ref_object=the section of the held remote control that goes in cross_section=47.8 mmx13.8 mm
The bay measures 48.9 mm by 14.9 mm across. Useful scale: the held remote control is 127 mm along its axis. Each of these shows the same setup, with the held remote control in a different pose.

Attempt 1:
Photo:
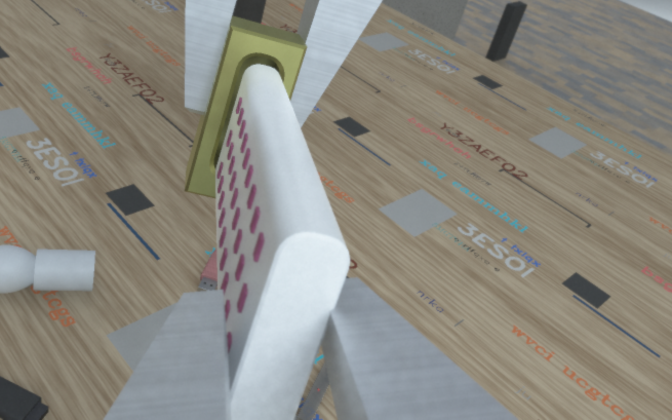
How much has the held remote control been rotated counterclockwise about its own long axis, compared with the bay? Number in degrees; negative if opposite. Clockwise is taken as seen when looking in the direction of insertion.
0
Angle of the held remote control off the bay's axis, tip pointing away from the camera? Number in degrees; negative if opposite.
0

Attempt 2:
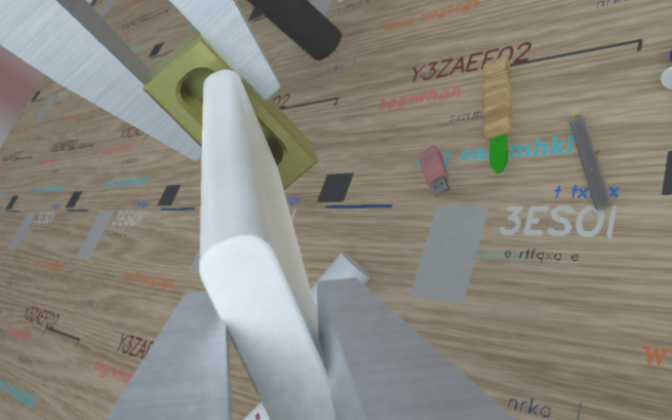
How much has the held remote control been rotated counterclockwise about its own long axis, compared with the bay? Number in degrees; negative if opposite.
-20
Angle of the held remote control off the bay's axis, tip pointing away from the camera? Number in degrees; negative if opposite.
0

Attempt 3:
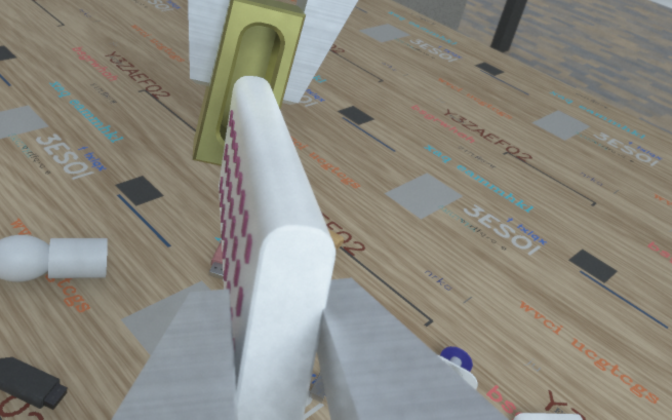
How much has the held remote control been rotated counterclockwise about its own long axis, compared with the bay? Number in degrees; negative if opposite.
5
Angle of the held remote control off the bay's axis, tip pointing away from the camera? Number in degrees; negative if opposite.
2

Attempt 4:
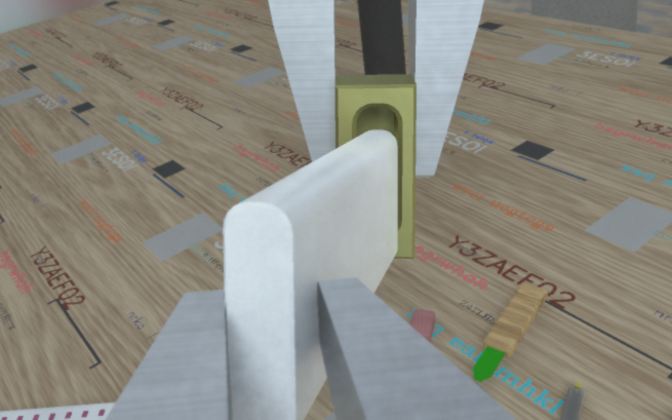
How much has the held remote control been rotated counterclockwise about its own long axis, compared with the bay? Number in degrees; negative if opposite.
1
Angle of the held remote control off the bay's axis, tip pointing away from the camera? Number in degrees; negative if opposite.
9

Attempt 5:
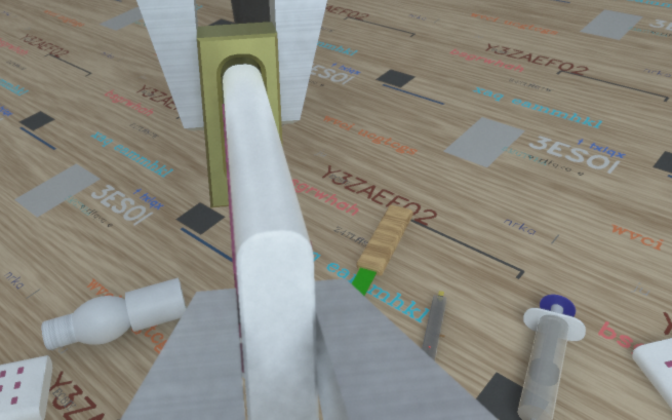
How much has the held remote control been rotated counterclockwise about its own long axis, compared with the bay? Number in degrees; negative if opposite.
0
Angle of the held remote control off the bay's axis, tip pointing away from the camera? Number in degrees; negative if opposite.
0

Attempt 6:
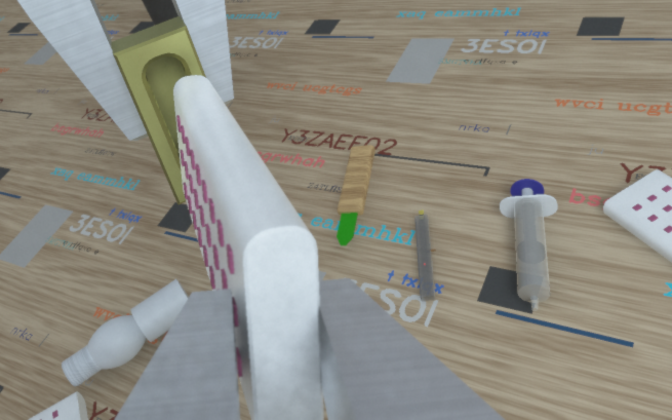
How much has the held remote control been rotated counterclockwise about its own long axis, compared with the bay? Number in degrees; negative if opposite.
-16
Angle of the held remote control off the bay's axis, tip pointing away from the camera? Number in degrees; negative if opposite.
1

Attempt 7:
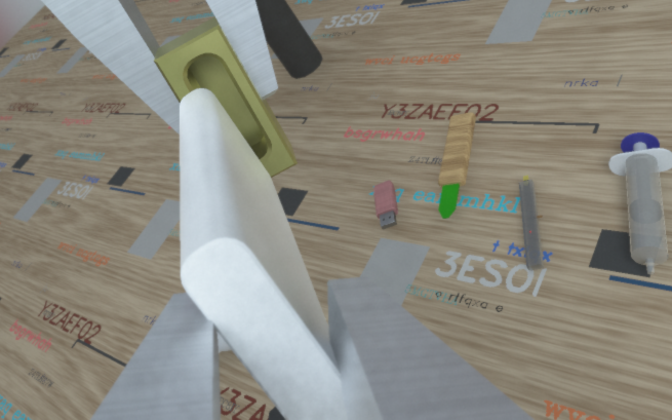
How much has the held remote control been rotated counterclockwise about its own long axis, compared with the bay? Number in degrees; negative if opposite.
4
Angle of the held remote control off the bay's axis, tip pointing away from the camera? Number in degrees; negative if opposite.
3

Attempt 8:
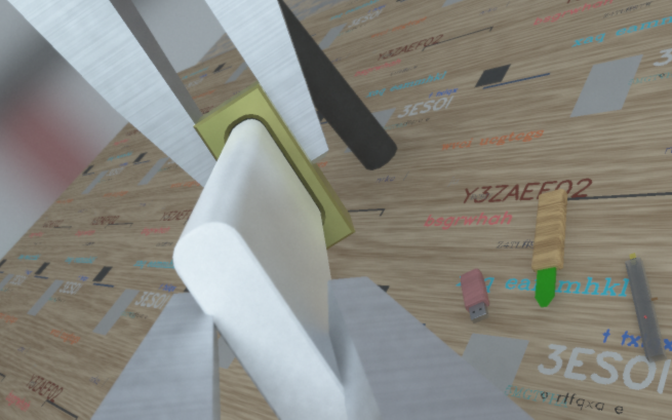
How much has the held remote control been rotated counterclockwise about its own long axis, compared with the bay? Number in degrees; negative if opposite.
0
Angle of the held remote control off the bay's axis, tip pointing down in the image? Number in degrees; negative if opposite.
0
